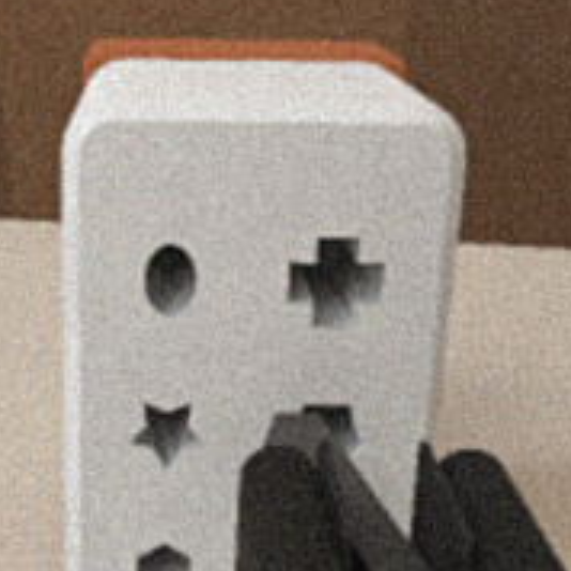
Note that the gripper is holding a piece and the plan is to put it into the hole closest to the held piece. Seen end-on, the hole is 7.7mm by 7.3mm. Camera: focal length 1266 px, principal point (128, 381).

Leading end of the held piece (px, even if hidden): (294, 438)
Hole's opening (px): (324, 435)
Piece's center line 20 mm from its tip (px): (337, 508)
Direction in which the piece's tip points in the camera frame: [-0.07, -0.27, 0.96]
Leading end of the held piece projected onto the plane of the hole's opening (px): (293, 436)
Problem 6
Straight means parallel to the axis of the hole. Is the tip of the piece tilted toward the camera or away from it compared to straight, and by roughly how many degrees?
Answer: Away from the camera, 3°
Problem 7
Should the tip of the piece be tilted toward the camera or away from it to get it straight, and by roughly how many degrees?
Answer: Toward the camera, 3°
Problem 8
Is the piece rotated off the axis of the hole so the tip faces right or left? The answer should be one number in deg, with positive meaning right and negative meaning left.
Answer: -6
